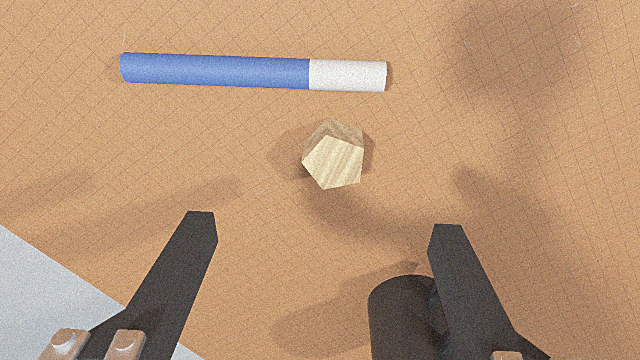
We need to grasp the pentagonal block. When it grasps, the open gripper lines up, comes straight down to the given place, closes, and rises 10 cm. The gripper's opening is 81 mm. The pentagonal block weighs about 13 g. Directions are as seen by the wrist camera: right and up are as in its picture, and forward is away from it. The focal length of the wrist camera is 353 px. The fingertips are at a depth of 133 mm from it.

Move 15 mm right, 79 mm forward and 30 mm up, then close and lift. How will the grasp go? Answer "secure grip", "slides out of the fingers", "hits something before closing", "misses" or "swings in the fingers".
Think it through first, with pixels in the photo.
Open fingertips: (278, 159) and (413, 166)
Their height above the table: 15 mm
Way in: clear.
The fingers overlap it by 9 mm from their tips.
Width at the pads: 34 mm
Once gripped, the pads press on it head-on.
Weight: about 13 g
Center of mass: (334, 154), 4 mm horizontally from the middle of where it's gripped
The pads can hold that.
Answer: secure grip

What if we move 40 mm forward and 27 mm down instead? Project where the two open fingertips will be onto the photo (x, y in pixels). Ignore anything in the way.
(239, 272) and (404, 281)

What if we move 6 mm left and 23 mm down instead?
(200, 289) and (414, 300)

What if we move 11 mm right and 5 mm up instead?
(246, 213) and (460, 224)

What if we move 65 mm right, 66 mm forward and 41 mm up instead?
(365, 139) and (509, 146)

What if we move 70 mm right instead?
(399, 227) and (615, 238)

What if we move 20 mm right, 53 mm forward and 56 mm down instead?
(283, 320) and (436, 329)
